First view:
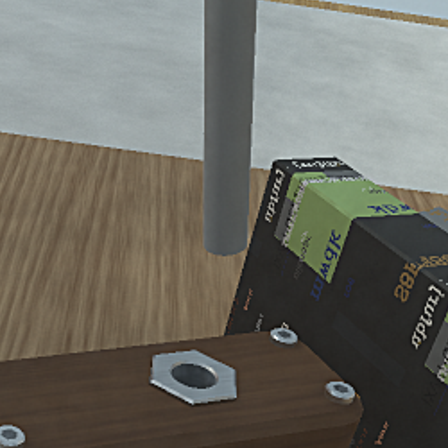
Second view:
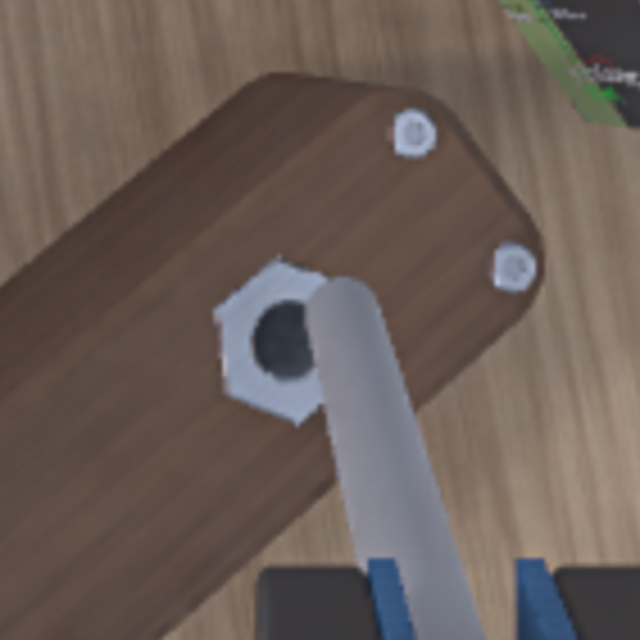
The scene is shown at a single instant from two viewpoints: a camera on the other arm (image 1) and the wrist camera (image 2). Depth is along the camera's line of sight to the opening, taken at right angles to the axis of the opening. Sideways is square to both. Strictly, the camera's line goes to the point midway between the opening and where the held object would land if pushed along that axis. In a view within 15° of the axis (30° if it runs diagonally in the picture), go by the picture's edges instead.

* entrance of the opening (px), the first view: (194, 374)
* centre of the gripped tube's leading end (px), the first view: (225, 243)
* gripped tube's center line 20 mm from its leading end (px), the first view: (227, 128)
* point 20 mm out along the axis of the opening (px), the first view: (222, 269)
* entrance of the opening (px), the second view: (289, 341)
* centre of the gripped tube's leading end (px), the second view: (342, 314)
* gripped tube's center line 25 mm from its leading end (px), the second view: (369, 414)
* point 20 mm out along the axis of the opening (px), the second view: (345, 374)
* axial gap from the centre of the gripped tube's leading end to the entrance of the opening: 21.8 mm
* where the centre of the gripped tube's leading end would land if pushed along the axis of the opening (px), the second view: (282, 284)
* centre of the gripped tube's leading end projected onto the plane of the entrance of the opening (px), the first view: (195, 356)

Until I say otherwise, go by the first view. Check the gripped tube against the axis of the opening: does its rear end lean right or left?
left

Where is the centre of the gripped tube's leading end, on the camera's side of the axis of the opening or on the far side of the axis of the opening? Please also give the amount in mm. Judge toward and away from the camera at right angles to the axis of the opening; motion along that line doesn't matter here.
5.5 mm to the far side

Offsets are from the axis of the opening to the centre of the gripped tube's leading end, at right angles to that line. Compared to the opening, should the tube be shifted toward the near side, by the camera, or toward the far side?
Toward the near side, 5.5 mm.

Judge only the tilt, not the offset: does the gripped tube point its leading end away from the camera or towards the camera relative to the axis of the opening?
away

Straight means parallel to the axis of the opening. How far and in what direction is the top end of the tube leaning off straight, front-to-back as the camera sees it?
9.8° toward the camera

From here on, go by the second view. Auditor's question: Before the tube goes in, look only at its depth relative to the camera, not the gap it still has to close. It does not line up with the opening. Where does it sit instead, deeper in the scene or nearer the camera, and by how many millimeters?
Nearer the camera, 3.2 mm

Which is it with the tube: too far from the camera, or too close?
Too close to the camera, 3.2 mm.
